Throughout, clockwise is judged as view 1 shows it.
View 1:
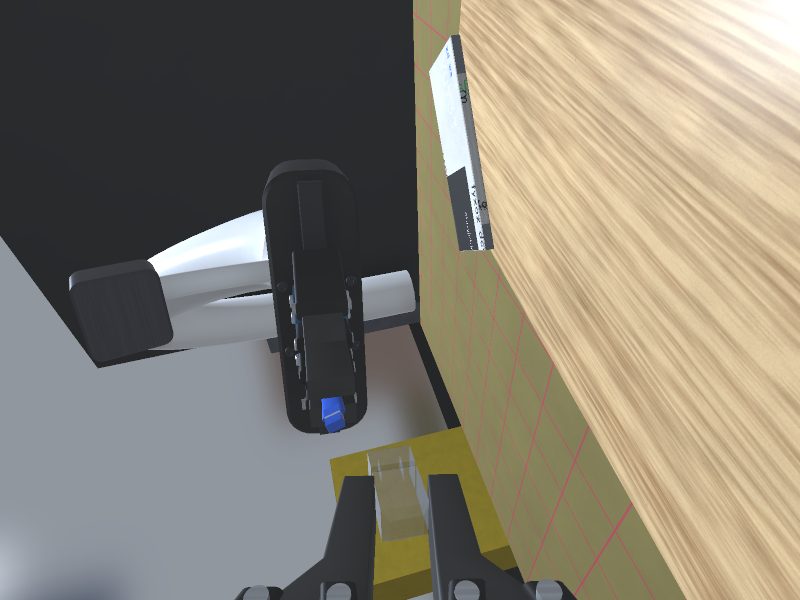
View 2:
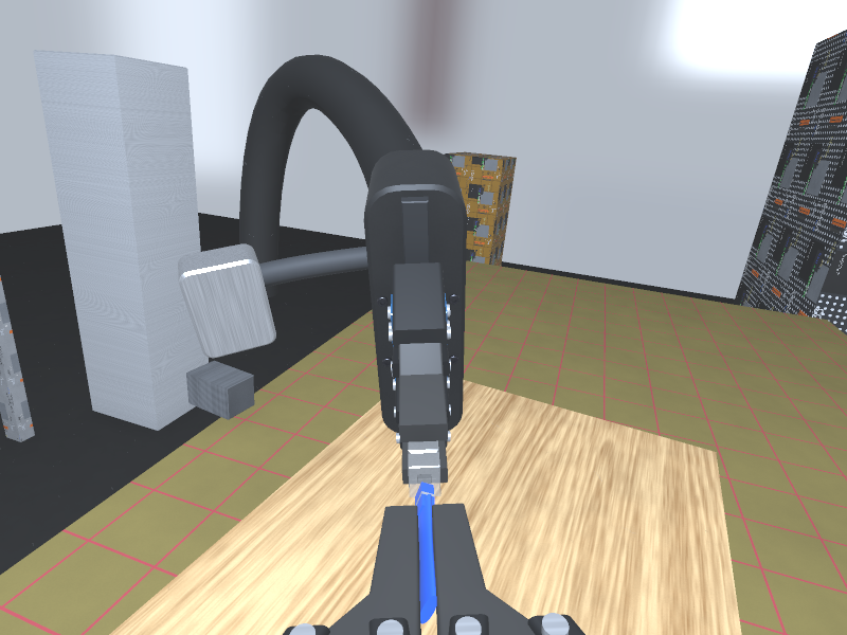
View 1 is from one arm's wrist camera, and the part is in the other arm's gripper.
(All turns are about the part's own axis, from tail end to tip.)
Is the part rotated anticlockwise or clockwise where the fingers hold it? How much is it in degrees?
21.0° anticlockwise

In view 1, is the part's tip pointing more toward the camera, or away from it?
toward
